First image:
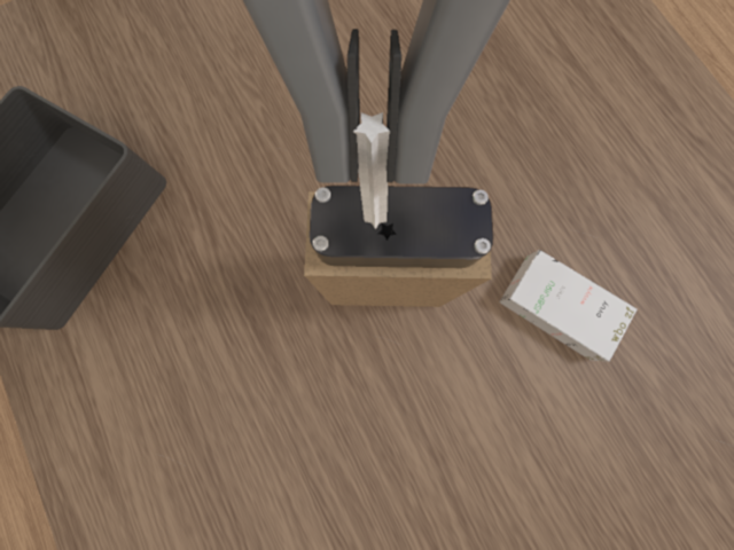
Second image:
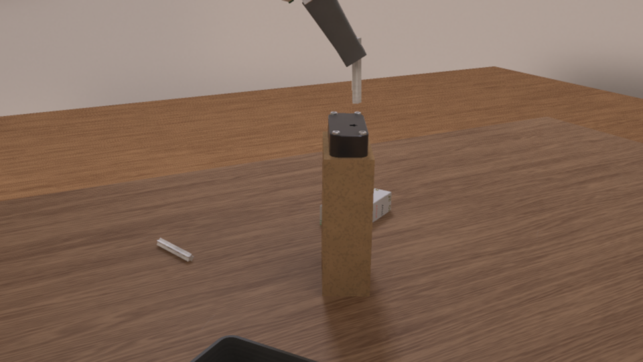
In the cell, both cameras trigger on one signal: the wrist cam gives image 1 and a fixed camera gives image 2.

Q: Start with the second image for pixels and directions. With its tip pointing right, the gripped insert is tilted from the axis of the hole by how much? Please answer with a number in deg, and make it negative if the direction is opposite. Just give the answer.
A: +2

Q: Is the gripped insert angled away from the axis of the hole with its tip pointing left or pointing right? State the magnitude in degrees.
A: Right, 2 deg

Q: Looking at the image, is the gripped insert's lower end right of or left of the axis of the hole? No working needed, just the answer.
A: Right

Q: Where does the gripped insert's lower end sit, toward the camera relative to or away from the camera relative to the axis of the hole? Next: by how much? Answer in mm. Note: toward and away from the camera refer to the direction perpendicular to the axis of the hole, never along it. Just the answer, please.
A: Toward, 5.2 mm

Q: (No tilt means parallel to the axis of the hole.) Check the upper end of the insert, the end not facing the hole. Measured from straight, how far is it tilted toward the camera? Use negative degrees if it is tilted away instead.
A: 2°

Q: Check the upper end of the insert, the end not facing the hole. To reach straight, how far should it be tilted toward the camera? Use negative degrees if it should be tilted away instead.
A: -2°

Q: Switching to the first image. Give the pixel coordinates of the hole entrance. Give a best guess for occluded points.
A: (387, 231)

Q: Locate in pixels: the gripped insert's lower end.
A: (375, 218)

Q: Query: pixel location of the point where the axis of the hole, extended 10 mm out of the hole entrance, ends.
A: (388, 223)

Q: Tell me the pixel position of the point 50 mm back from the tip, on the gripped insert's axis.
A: (372, 139)

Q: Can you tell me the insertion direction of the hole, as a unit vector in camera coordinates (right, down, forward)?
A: [0.01, 0.19, 0.98]

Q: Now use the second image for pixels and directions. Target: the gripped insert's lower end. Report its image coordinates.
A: (356, 102)

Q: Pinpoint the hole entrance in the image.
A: (353, 125)

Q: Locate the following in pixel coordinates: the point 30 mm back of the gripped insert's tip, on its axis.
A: (356, 68)

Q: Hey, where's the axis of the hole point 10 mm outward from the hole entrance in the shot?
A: (353, 114)

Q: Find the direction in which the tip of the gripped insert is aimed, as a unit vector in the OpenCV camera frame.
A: [0.02, 0.93, 0.36]

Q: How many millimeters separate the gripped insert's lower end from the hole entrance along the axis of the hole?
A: 21.6 mm

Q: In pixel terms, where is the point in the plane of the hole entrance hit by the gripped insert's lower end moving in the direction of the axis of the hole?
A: (355, 126)

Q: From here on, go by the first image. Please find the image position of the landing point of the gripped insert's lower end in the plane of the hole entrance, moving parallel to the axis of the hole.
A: (374, 235)

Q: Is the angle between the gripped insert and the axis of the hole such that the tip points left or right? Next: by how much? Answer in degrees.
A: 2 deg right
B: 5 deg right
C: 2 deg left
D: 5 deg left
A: A

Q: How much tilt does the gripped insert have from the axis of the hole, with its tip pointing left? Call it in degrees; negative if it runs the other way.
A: -2
